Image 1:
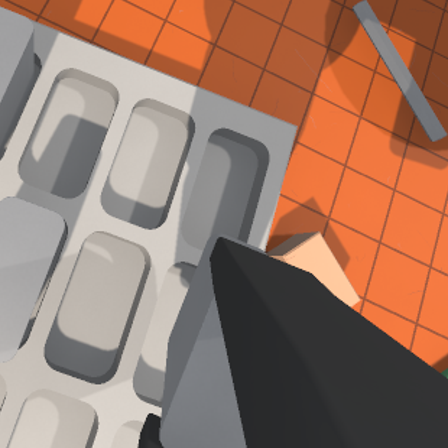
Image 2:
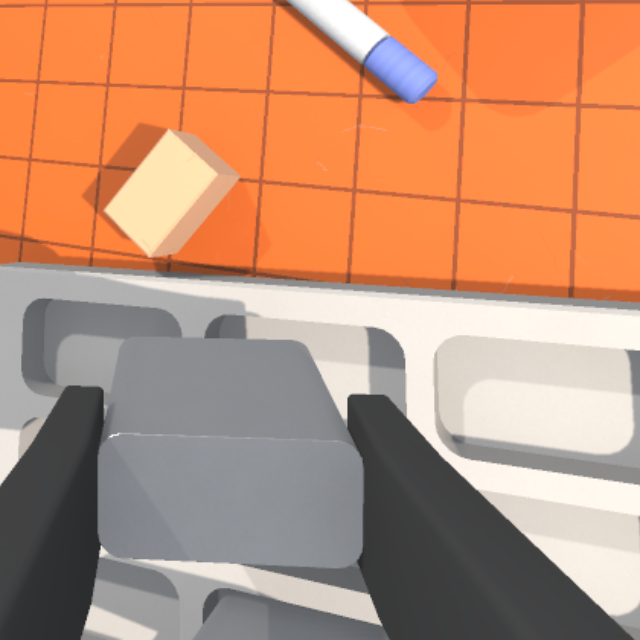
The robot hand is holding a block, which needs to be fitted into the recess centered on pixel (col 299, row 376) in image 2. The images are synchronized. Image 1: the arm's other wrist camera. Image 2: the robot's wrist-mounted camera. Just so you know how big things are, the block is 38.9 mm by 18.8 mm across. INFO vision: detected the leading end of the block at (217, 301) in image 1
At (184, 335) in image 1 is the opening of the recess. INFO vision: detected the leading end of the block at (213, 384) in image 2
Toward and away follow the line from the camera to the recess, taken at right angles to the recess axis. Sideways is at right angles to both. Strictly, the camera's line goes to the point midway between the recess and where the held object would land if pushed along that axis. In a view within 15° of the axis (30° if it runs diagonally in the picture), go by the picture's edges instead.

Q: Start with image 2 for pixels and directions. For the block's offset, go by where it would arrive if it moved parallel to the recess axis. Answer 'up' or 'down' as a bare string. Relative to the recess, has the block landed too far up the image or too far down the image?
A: up
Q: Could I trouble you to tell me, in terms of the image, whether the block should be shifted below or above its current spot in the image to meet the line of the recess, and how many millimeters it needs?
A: Below, 1.3 mm
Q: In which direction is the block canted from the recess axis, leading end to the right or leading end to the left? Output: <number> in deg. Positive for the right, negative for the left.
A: -21
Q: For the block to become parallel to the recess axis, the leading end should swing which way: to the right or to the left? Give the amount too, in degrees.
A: right, 21°
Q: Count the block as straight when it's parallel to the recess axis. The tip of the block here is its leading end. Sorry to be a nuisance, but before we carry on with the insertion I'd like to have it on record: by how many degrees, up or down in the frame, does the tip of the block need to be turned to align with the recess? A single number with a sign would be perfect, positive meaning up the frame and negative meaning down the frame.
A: -9°
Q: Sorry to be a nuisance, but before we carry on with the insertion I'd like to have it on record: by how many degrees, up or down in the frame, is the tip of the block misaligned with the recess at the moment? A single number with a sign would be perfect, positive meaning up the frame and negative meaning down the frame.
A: +9°
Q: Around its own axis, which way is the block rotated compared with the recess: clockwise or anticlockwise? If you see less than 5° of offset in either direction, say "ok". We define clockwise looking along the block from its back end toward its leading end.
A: ok
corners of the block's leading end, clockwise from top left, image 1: (211, 229), (272, 253), (223, 374), (164, 349)
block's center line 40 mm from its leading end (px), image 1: (226, 369)
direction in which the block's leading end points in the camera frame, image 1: [0.08, -0.02, 1.00]
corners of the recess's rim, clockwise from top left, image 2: (204, 312), (404, 329), (407, 450), (203, 419)
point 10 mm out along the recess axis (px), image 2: (288, 386)
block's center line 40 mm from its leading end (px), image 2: (226, 482)
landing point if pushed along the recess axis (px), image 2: (243, 365)
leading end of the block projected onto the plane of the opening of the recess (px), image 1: (198, 297)
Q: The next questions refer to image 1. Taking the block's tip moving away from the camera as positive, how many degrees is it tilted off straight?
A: 9°
